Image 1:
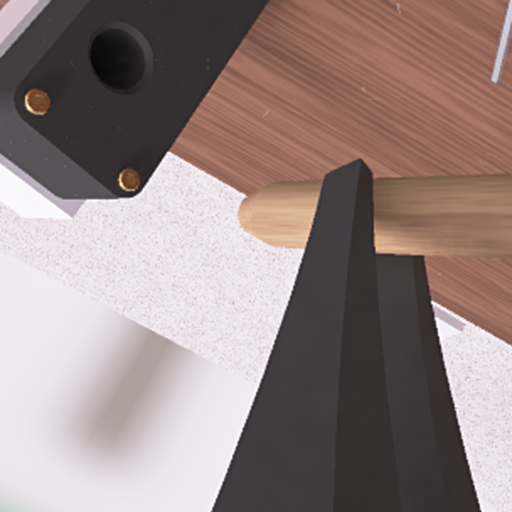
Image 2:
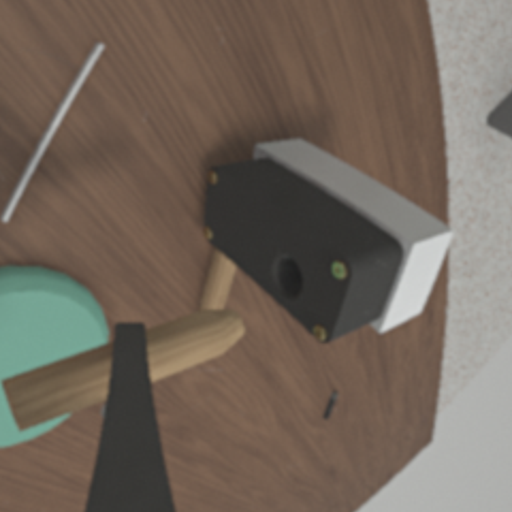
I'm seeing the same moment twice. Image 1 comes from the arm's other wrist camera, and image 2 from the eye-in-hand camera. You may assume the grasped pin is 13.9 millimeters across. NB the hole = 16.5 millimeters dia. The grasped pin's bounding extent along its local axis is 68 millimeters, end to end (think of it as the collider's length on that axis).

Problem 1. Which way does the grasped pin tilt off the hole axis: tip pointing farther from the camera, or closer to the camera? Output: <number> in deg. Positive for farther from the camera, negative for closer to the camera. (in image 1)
0.0
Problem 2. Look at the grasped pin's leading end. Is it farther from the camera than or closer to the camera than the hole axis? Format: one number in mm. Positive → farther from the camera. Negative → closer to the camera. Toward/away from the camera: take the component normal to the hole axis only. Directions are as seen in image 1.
-9.1
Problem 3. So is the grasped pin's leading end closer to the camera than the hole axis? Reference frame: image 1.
yes
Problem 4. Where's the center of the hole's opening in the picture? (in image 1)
(121, 58)
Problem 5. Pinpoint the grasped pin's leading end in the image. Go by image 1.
(253, 214)
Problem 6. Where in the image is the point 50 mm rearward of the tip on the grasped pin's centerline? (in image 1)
(442, 215)
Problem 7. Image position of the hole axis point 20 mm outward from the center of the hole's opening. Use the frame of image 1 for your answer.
(163, 47)
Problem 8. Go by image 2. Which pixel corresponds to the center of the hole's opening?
(287, 277)
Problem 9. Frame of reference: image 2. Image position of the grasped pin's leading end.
(235, 323)
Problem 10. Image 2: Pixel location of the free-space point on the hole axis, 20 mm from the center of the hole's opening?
(250, 289)
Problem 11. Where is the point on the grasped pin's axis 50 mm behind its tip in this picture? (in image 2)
(76, 382)
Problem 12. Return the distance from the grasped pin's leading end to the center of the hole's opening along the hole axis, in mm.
56.6 mm
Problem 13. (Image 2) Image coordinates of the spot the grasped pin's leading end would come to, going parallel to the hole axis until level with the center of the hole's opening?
(360, 276)
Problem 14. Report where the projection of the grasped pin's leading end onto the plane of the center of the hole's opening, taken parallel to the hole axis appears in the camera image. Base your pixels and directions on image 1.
(115, 212)
